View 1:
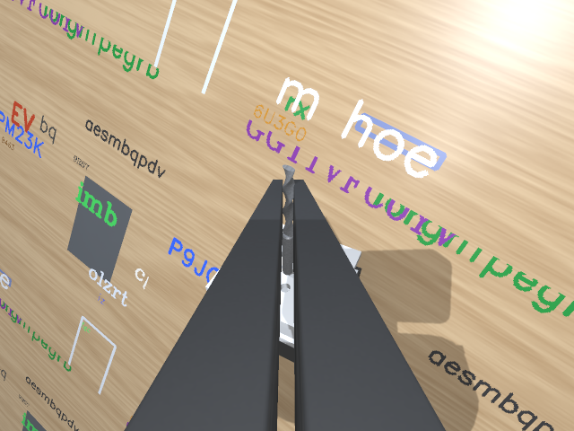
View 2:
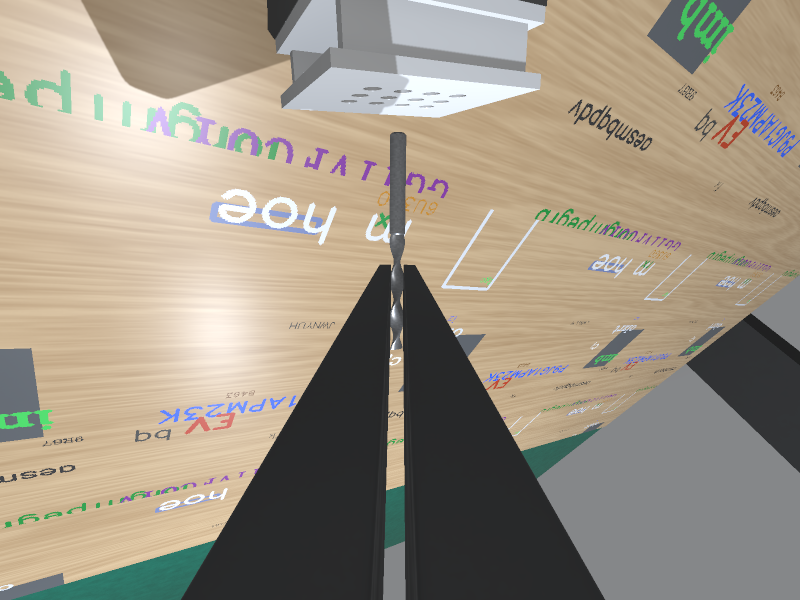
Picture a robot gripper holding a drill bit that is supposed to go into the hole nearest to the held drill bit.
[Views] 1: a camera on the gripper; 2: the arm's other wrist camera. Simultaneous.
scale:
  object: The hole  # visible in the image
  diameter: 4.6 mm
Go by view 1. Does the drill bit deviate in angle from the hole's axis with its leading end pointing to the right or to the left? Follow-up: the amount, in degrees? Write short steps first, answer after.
Leading end at [287, 271]
50 mm back along its center line: [288, 191]
If it were straight, that would be at [283, 179]
The difference has a component of 4.1 px to the right
At about 3.08 px/mm, that's 4.1 / 3.08 = 1.3 mm
Its back end leans asin(1.3 / 50) = 1° that way, so its leading end points to the left
So: Left, 1°
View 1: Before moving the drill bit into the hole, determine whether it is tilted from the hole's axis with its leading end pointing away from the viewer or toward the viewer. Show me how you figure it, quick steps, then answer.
Leading end at [287, 271]
50 mm back along its center line: [288, 191]
If it were straight, that would be at [283, 179]
The difference has a component of 11.2 px toward the viewer
At about 1.96 px/mm, that's 11.2 / 1.96 = 5.7 mm
Its back end leans asin(5.7 / 50) = 7° that way, so its leading end points away from the viewer
So: Away
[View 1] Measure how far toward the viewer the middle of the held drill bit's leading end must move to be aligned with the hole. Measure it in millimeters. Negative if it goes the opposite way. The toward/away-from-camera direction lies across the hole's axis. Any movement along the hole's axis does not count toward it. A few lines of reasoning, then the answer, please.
View 1: leading end at [287, 271], hole at [285, 287]
View 2: leading end at [398, 133], hole at [402, 91]
Let g be the gap along the axis, d the offset away from view 1's camera, and s the offset to the right in view 1
s ≈ 1.5 mm
In view 1 it looks 6.7 mm out along the axis: 0.56 g + 0.83 d - 0.01 s = 6.7
In view 2 it looks 9.9 mm out along the axis: 0.98 g + 0.19 d + 0.01 s = 9.9
Solving: g = 9.8 mm, d = 1.5 mm
So: 1.5
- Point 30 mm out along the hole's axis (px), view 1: [282, 242]
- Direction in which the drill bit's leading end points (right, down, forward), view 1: [-0.01, 0.64, 0.76]
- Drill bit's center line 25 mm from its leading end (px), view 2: [397, 227]
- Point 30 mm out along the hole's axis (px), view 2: [405, 210]
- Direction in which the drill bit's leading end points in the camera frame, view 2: [0.01, -0.99, -0.17]
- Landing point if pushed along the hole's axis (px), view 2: [397, 93]
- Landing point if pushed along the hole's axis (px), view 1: [288, 284]
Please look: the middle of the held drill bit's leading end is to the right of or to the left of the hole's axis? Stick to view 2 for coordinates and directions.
Left
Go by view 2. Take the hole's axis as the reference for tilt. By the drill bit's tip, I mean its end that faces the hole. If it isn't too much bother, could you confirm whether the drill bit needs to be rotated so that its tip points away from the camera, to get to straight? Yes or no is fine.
No
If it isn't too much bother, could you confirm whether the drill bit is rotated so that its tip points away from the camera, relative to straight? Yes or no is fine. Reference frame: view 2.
Yes
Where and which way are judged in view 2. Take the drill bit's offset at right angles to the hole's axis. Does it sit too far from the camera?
Yes.
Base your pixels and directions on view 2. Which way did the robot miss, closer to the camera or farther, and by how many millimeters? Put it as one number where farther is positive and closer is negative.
+1.6 mm
